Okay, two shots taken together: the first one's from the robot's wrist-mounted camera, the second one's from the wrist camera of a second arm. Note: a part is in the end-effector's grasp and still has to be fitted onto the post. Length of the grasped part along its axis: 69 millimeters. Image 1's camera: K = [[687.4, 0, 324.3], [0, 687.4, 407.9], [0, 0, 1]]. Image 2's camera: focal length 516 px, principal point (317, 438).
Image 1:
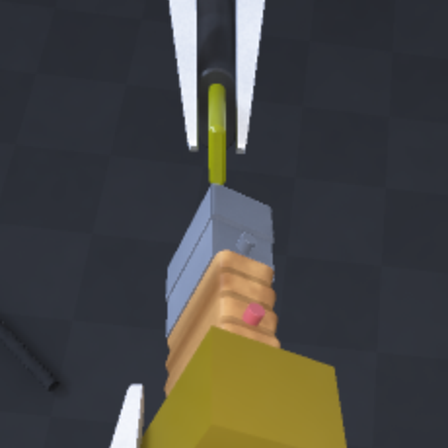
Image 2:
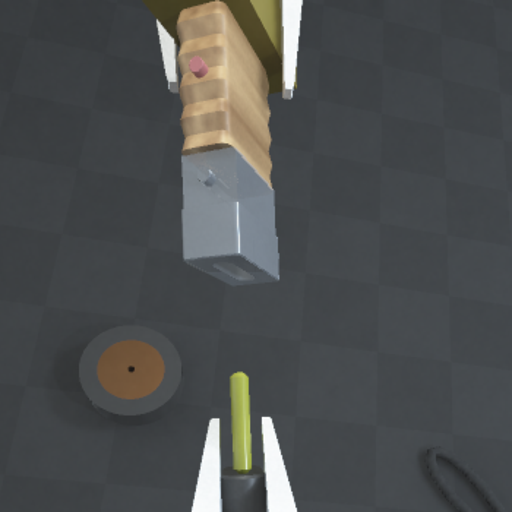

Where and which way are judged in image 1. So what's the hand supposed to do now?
Roll the part 24 degrees counterclockwise, as seen from its back end. Shift the part 5 mm closer to the camera. Then slide it straight on.
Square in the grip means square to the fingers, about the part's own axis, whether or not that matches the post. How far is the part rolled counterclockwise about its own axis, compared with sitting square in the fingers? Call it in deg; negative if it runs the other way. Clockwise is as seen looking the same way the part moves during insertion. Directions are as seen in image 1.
-24
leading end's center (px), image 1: (217, 239)
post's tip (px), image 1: (217, 158)
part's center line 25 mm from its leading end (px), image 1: (218, 319)
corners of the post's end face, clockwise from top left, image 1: (213, 131), (221, 132), (221, 184), (213, 184)
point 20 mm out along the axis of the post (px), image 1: (217, 209)
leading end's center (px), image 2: (235, 272)
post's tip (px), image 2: (239, 374)
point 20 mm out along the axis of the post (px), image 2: (235, 285)
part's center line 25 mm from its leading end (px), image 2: (230, 162)
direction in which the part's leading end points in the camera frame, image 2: [0.03, 1.00, 0.06]
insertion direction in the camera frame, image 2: [0.03, 1.00, 0.06]
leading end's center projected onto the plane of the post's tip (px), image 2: (239, 376)
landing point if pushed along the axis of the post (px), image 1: (217, 177)
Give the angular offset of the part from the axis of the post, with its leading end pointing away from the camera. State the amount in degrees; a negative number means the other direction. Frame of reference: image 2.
0
